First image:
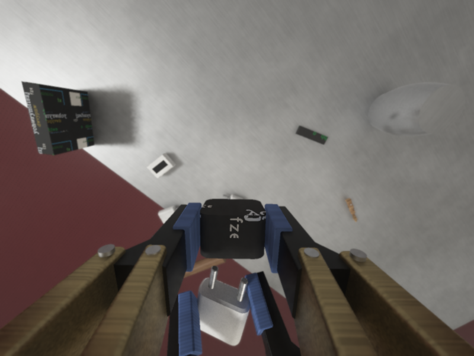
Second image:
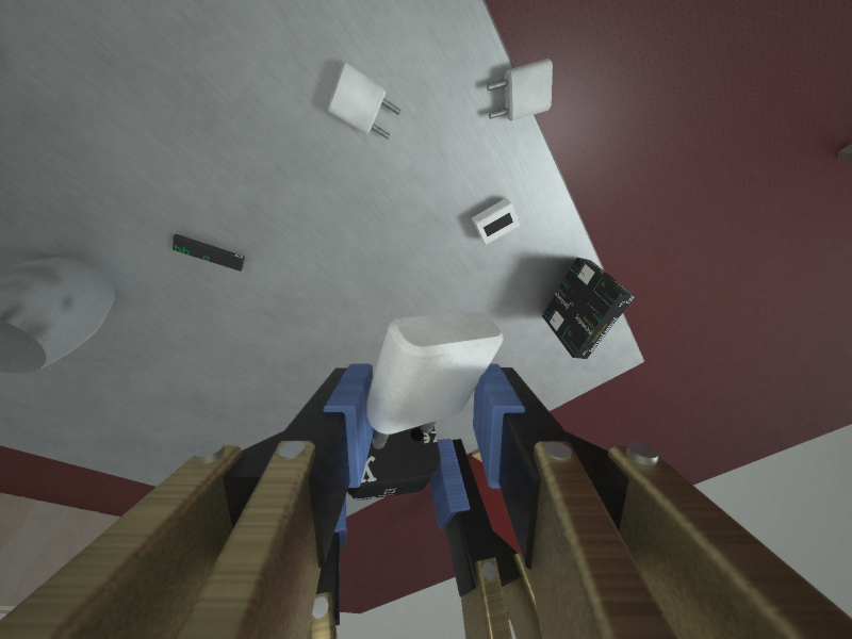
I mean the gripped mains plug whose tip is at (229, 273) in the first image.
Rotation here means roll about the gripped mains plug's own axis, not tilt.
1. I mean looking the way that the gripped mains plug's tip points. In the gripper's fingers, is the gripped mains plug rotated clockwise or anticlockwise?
anticlockwise
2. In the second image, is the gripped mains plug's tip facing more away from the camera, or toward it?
away
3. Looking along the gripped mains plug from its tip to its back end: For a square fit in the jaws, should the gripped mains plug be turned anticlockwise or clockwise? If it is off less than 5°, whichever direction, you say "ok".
anticlockwise
